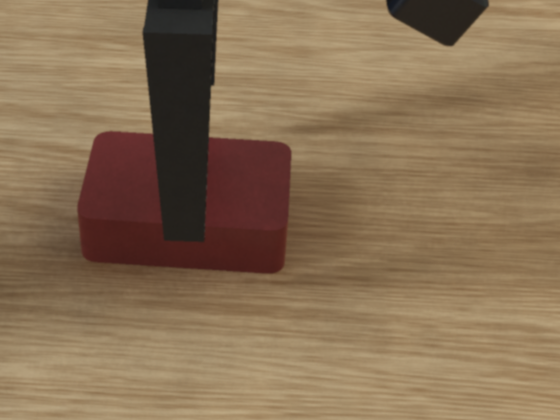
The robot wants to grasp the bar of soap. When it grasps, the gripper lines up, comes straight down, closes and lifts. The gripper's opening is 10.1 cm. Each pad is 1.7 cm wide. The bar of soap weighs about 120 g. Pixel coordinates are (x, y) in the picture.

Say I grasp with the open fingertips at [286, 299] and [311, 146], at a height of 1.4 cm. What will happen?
A finger catches its edge, and pushes it aside.
